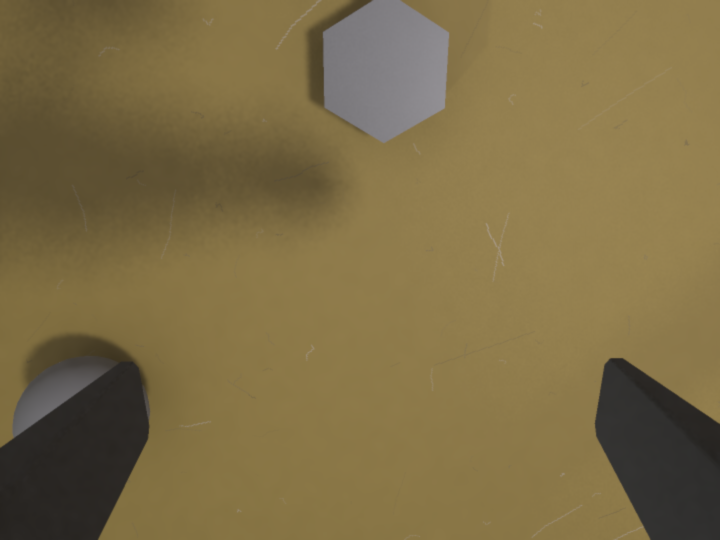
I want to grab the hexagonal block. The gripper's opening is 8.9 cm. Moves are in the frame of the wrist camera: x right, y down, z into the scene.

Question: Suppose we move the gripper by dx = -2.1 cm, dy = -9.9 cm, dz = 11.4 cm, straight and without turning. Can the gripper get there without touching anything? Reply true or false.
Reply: false

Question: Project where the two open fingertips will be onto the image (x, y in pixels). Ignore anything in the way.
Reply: (202, 87) and (423, 84)

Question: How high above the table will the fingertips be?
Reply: 0.8 cm
